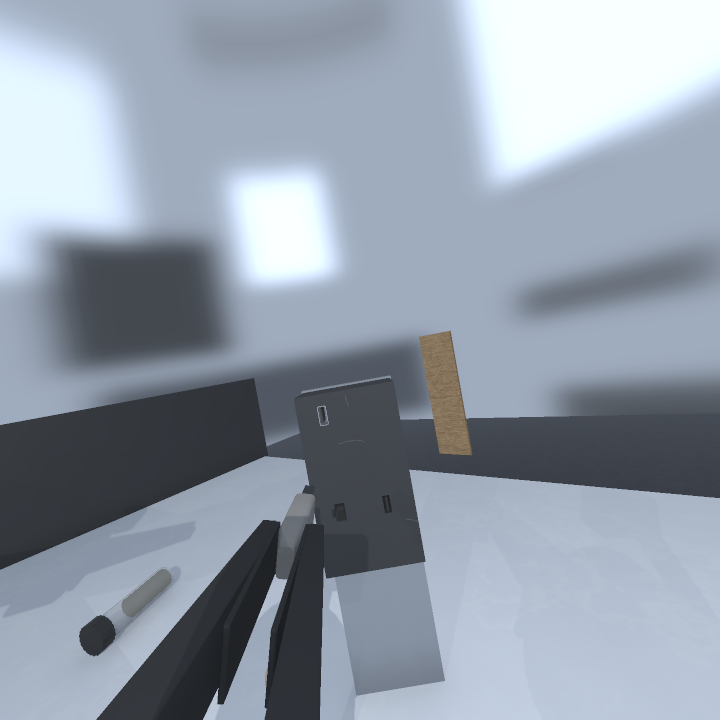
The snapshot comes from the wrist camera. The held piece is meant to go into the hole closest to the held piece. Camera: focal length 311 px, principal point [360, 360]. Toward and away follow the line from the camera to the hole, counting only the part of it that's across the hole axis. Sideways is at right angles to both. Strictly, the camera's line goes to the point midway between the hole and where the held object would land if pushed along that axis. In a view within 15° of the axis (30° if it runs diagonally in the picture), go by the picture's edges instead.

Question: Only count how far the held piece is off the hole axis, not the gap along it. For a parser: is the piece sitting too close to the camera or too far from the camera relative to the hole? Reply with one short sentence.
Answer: It is too far from the camera.
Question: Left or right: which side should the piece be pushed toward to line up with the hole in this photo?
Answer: left
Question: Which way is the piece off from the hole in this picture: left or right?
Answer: right
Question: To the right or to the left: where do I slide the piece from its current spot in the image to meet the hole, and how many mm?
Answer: To the left, 13.2 mm
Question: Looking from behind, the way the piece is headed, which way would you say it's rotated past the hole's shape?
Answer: Clockwise.
